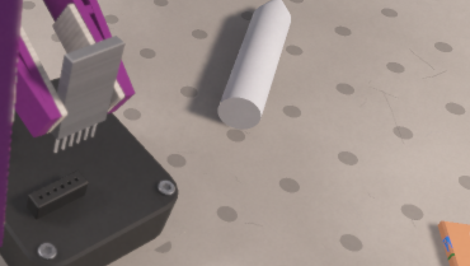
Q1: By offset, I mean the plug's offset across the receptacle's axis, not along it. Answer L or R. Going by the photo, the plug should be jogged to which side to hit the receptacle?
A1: L

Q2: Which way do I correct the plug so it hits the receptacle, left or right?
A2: left

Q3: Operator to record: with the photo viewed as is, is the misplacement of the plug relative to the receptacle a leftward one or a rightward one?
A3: Rightward

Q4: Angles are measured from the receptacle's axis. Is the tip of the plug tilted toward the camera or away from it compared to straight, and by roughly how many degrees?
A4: Toward the camera, 6°

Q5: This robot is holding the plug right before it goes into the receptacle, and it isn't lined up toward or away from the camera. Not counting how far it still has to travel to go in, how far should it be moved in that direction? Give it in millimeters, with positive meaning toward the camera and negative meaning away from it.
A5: +4.8 mm

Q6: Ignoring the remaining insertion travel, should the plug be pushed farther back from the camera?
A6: No.

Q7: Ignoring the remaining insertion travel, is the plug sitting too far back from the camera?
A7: Yes.
